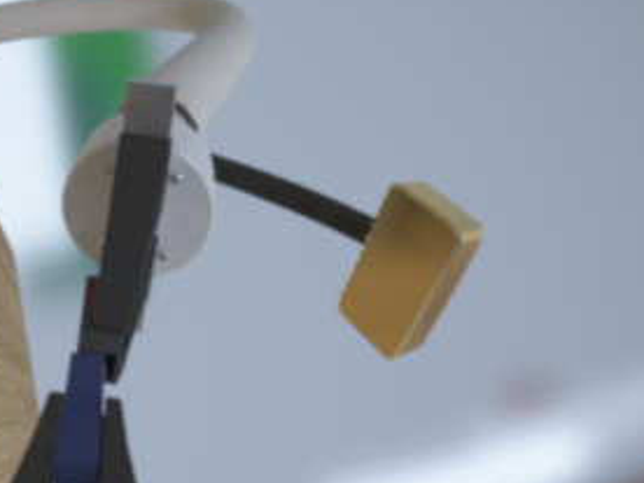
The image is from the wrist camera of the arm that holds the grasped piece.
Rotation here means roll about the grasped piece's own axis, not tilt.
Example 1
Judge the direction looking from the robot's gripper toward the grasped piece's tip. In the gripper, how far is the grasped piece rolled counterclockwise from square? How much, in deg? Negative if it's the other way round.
5
